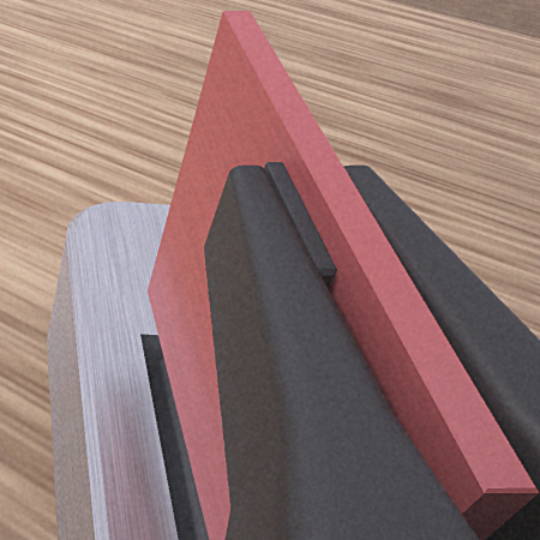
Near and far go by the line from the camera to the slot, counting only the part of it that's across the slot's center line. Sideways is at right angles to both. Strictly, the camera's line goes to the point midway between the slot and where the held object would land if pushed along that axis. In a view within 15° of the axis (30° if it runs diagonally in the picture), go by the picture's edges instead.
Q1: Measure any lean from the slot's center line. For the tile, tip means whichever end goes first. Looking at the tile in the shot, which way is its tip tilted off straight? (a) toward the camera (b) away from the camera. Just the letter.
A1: b

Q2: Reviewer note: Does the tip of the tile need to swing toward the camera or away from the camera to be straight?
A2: The tip needs to swing 5° toward the camera.

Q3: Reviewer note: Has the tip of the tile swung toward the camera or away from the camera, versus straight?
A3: The tip has swung 5° away from the camera.

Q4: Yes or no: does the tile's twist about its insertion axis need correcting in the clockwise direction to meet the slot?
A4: Yes

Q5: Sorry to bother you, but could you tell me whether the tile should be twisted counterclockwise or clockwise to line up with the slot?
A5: Clockwise
